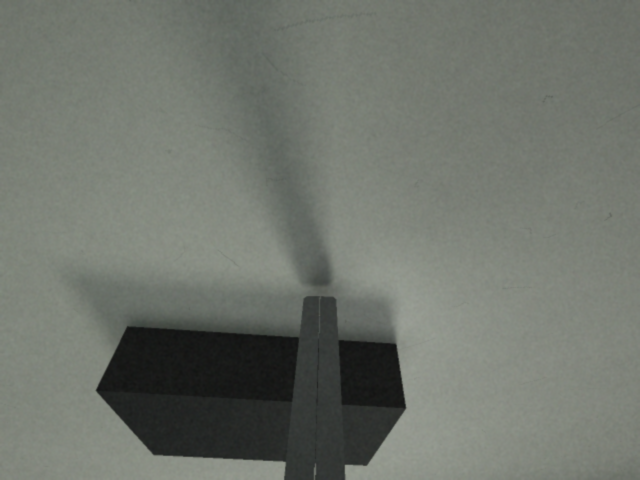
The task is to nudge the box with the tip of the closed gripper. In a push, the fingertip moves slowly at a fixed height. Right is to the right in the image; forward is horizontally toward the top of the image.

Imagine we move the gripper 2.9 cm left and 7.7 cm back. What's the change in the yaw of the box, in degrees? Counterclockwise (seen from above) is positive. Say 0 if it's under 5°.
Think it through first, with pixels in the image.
The push goes from [319, 301] to [265, 386].
In the image, it goes mostly down.
The center of mass is at [262, 405]. Projected to the push's height, it's at [265, 387].
The push's line passes through the center of mass.
Pushing down, through the center of mass, slides it with almost no turn.
Answer: 0
